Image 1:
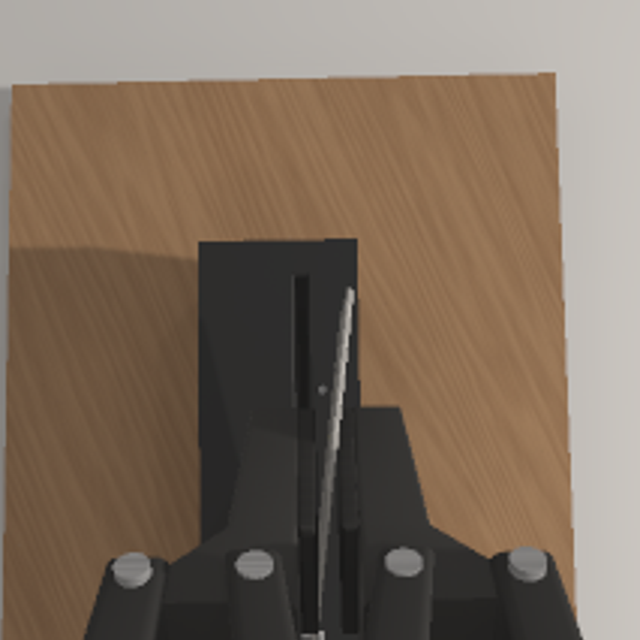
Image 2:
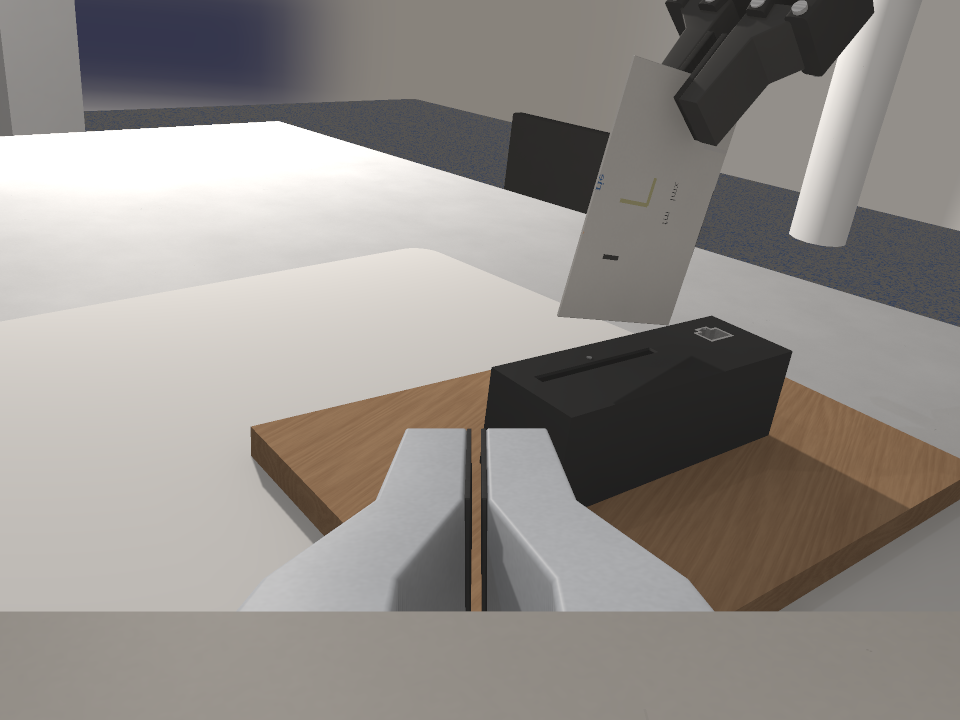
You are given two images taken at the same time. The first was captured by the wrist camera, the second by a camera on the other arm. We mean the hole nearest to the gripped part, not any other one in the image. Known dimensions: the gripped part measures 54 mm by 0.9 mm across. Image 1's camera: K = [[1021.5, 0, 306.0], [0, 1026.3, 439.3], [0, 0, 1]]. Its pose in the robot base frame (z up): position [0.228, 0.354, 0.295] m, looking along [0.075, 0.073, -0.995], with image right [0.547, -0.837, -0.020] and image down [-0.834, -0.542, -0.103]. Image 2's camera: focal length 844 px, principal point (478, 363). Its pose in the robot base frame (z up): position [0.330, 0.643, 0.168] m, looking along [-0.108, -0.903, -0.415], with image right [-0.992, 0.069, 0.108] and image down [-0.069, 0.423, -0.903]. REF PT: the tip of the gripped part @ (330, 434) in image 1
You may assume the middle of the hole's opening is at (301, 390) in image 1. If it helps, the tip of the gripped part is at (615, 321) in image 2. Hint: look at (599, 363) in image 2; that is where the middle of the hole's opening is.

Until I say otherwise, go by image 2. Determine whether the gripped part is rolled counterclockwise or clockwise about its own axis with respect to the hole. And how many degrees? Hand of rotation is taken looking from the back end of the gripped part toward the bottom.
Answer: Clockwise, 7 degrees
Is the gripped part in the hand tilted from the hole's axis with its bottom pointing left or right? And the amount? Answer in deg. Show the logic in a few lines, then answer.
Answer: Bottom at (615, 321)
50 mm back along its center line: (658, 183)
If it were straight, that would be at (641, 182)
The difference has a component of 17.5 px right
At about 3.02 px/mm, that's 17.5 / 3.02 = 5.8 mm
Its back end leans asin(5.8 / 50) = 7° that way, so its bottom points left
Answer: Left, 7 degrees
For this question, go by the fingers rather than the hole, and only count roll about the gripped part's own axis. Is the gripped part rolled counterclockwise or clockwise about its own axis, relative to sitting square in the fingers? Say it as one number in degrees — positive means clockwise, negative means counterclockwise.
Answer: 7
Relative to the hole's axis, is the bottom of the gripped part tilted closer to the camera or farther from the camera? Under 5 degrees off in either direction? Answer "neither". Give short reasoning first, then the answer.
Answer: If it were straight, the gripped part would be seen about 70° from end-on
It's seen about 77° from end-on
Its back end leans 77 - 70 = 7° farther from the camera, so its bottom points closer to the camera
Answer: Closer
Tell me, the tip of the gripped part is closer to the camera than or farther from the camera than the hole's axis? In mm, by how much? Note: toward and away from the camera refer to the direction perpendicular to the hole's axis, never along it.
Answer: Farther, 13.7 mm
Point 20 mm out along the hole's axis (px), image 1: (299, 376)
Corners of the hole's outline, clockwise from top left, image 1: (293, 276), (306, 276), (309, 506), (296, 506)
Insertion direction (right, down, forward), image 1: [0.02, 0.10, 0.99]
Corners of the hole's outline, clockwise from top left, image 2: (536, 377), (649, 348), (655, 351), (542, 380)
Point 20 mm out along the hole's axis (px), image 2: (609, 310)
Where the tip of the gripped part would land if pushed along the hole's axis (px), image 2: (609, 350)
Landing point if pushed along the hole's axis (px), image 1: (330, 440)
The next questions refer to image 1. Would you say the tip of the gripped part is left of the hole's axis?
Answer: No
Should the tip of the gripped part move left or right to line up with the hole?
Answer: Left
